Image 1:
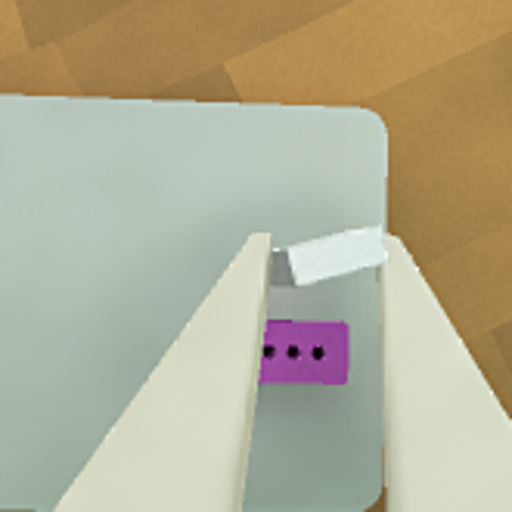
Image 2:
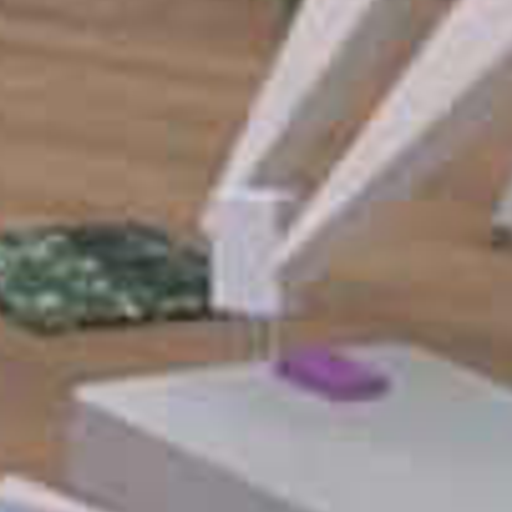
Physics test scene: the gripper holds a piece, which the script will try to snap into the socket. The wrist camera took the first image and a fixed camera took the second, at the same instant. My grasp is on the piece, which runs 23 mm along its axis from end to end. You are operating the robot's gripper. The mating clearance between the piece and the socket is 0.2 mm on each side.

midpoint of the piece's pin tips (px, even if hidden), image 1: [296, 259]
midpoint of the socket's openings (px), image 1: [293, 352]
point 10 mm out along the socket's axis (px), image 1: [299, 359]
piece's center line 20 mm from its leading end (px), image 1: [332, 256]
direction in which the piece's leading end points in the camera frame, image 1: [-0.20, 0.10, 0.97]
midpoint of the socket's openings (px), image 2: [331, 364]
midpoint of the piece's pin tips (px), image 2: [256, 358]
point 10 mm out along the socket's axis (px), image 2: [336, 296]
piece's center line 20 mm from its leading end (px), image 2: [254, 216]
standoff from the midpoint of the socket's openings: 3 mm
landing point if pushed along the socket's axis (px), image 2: [255, 375]
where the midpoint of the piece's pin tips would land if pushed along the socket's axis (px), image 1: [295, 259]
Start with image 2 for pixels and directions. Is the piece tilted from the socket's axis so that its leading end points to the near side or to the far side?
near side
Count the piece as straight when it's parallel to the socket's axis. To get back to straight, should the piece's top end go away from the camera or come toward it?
Toward
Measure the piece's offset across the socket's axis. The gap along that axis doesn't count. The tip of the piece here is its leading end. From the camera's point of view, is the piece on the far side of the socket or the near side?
The near side
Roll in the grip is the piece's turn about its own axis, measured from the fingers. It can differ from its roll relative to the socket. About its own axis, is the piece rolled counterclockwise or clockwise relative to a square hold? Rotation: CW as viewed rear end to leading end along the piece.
counterclockwise
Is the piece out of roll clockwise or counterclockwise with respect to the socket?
counterclockwise
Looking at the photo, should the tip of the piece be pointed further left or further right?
It should be pointed further left.
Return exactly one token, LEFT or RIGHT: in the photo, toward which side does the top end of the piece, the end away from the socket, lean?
LEFT
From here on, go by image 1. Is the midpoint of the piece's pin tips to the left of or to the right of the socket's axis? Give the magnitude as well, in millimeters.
0 mm
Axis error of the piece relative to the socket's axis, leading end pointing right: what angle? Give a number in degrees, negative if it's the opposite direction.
-8
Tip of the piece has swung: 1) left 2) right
1
